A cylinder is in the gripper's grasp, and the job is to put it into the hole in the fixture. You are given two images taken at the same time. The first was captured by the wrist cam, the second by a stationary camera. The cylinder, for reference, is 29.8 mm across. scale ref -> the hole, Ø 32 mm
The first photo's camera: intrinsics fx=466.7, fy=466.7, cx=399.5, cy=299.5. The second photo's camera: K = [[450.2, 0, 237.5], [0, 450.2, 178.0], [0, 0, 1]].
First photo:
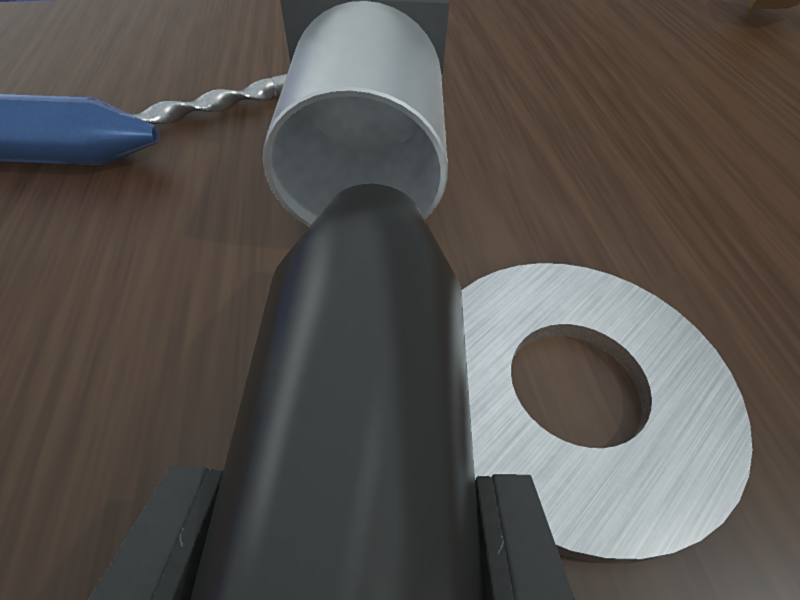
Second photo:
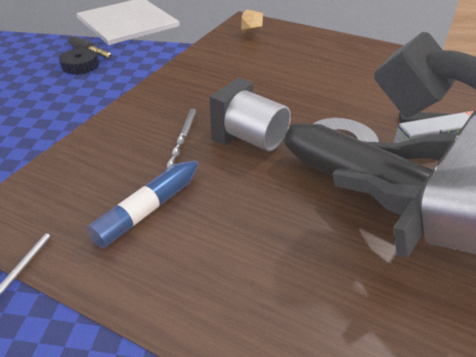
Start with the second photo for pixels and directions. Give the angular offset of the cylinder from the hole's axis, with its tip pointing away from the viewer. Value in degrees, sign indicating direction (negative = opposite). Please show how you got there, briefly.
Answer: If it were straight, the cylinder would be seen about 67° from end-on
It's seen about 66° from end-on
Its tail end leans 67 - 66 = 1° toward the viewer, so its tip points away from the viewer
So: 1
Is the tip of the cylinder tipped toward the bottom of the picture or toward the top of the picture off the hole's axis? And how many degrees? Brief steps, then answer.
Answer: Tip at (291, 134)
50 mm back along its center line: (353, 162)
If it were straight, that would be at (354, 161)
The difference has a component of 0.3 px toward the bottom of the picture
At about 1.51 px/mm, that's 0.3 / 1.51 = 0.2 mm
Its tail end leans asin(0.2 / 50) = 0° that way
So: 0°
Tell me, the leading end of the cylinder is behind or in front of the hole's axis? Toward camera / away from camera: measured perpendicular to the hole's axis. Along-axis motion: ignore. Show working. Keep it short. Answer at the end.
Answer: The second photo: tip at (291, 134), hole at (277, 129)
The first photo: tip at (373, 223), hole at (355, 177)
Let g be the gap along the axis, d the offset away from the second photo's camera, and s the offset downward in the second photo
s ≈ -0.1 mm
In the second photo it looks 10.4 mm out along the axis: 0.9 g + 0.43 d = 10.4
In the first photo it looks 4.2 mm across the axis (right is positive): 0.86 d - 0.51 s = 4.2
Solving: g = 9.3 mm, d = 4.8 mm
So: Behind
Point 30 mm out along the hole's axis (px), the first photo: (340, 302)
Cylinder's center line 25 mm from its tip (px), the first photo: (363, 338)
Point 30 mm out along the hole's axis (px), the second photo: (313, 144)
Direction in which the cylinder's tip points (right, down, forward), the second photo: [-0.79, -0.41, 0.46]
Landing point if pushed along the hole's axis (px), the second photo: (280, 130)
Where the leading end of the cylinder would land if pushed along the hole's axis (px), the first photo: (376, 190)
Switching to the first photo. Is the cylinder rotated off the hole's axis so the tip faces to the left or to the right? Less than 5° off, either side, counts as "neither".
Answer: neither
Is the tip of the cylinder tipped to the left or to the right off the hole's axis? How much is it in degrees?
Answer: 0°
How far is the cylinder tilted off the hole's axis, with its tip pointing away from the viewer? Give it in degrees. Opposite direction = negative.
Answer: 0
